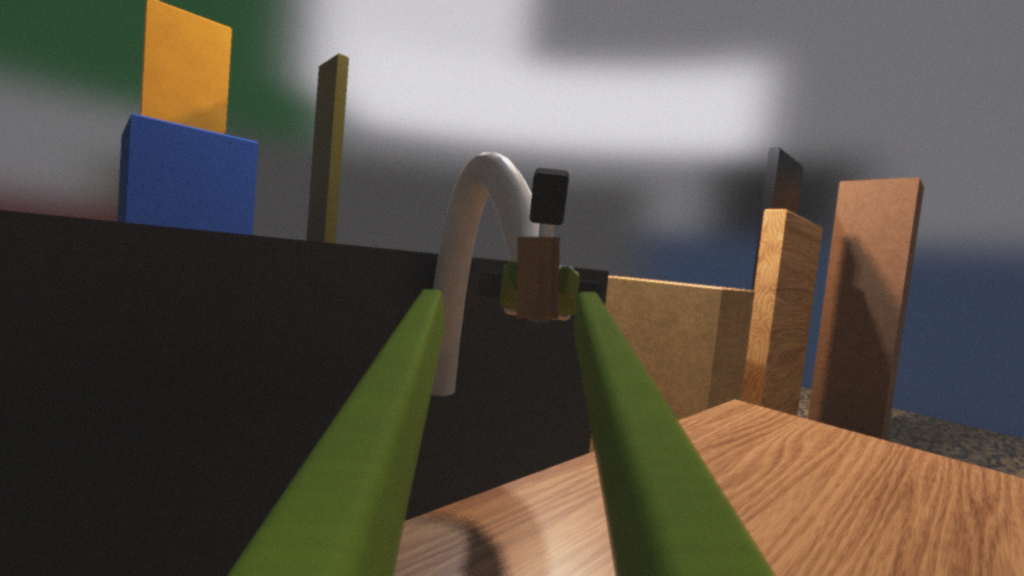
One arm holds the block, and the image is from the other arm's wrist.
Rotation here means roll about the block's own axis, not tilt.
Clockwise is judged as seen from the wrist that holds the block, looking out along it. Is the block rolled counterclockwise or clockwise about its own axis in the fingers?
clockwise
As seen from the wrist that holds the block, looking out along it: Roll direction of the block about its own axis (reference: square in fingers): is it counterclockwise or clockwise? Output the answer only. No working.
clockwise
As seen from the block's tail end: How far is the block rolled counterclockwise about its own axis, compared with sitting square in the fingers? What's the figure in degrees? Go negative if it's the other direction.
-5
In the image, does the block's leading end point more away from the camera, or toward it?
toward
